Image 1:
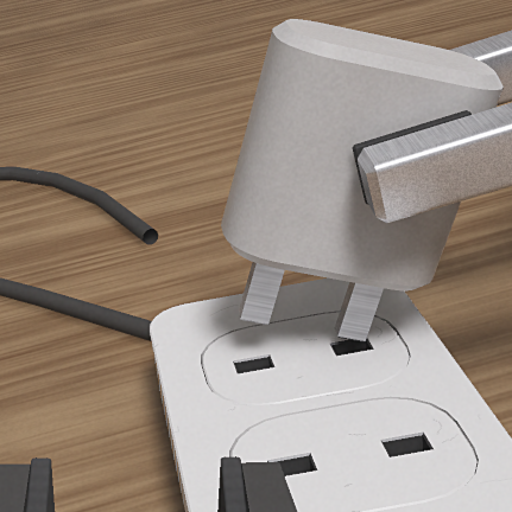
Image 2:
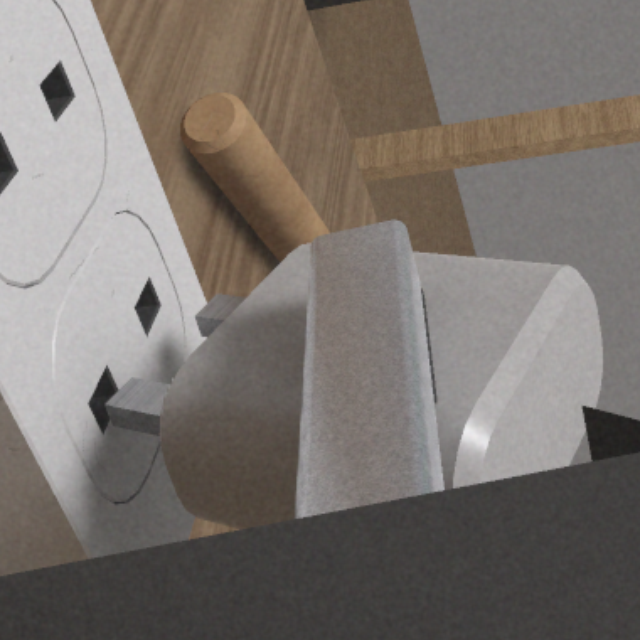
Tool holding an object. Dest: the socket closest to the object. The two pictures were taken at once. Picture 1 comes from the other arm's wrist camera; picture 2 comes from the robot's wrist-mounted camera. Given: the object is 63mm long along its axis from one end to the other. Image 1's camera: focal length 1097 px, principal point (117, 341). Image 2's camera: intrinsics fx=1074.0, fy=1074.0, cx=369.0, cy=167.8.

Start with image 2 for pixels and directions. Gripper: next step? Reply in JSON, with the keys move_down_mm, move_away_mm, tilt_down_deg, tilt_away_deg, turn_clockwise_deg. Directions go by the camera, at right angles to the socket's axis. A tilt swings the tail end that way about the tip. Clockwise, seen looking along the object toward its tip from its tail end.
{"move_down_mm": -1.5, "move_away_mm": -0.4, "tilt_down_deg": -12, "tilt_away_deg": 17, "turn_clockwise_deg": -4}
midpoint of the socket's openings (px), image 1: (302, 355)
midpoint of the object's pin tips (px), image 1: (301, 328)
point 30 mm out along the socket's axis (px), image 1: (290, 231)
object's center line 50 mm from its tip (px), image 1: (370, 109)
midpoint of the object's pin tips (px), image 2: (165, 355)
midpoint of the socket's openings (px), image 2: (127, 350)
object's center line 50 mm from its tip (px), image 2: (457, 404)
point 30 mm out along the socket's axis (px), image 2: (312, 328)
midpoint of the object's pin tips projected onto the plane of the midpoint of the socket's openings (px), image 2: (129, 359)
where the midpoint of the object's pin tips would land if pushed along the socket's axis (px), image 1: (303, 351)

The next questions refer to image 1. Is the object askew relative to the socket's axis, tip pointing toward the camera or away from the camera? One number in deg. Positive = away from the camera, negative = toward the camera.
-3
